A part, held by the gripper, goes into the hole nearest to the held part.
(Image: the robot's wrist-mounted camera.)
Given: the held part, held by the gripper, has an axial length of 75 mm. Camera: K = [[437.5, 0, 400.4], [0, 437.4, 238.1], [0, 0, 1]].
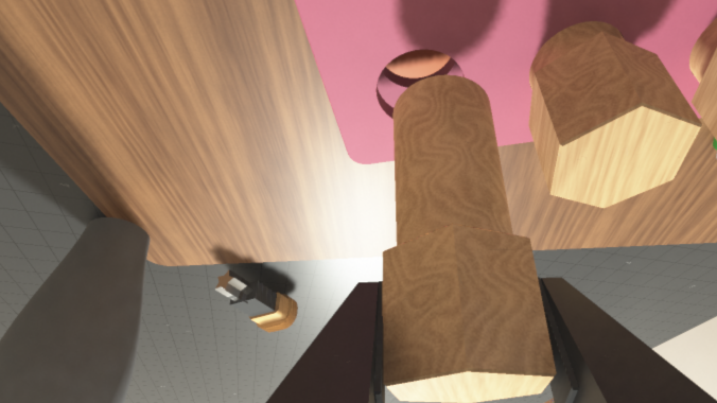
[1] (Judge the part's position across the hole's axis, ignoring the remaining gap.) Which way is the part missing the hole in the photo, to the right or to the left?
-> It's missing it to the right.

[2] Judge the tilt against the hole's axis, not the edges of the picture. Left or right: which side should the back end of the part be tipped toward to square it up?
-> Right

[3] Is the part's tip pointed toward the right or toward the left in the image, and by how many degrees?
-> Toward the right, 2°

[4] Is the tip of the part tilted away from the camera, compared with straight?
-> No

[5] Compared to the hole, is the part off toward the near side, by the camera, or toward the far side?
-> Toward the near side, 2.7 mm.

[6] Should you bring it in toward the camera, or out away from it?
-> Out away from it

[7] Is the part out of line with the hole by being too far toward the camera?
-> Yes
